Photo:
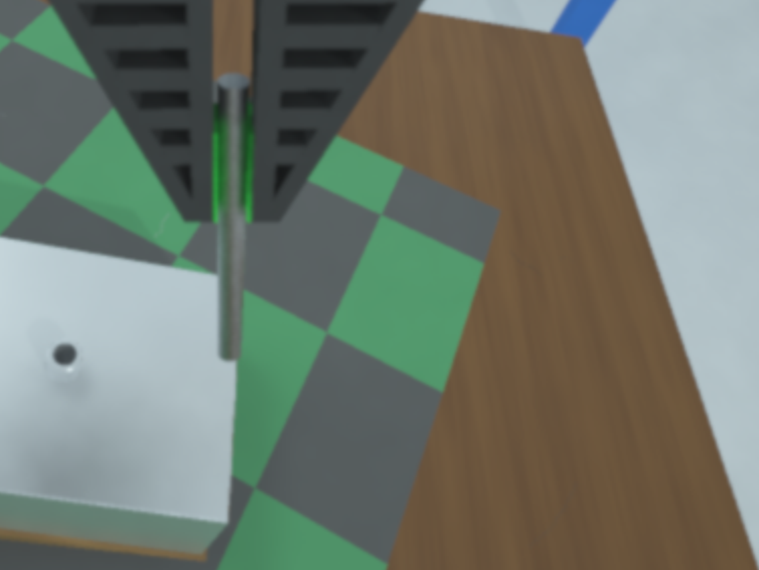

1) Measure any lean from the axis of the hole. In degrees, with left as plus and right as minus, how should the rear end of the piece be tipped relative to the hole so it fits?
-15°
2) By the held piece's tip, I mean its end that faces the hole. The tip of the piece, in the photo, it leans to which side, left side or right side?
right
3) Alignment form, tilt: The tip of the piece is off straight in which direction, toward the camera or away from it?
The tip is off straight by 13° toward the camera.
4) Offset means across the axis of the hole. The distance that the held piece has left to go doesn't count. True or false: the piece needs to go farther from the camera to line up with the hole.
True
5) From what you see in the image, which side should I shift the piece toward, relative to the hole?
The left
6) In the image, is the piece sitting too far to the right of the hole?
Yes
